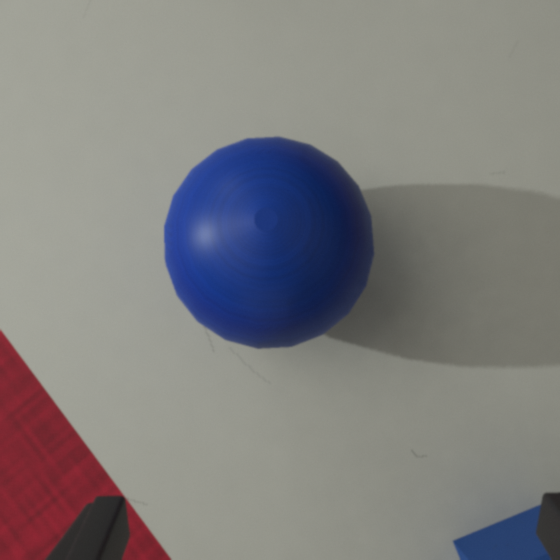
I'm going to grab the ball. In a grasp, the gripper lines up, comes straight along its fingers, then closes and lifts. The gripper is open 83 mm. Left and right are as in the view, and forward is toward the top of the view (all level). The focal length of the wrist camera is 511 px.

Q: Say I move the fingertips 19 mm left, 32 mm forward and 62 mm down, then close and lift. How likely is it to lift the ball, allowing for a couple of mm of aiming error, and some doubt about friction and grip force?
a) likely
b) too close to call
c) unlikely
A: c

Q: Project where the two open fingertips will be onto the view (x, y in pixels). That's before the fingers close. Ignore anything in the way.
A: [129, 350] and [379, 348]

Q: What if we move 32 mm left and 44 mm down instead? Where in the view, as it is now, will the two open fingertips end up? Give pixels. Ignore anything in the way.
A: [63, 464] and [350, 461]

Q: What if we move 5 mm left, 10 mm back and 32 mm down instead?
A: [145, 515] and [462, 513]

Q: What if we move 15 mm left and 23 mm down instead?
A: [97, 484] and [432, 482]

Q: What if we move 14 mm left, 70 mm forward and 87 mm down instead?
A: [165, 252] and [378, 250]

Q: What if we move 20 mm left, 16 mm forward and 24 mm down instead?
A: [79, 418] and [405, 415]
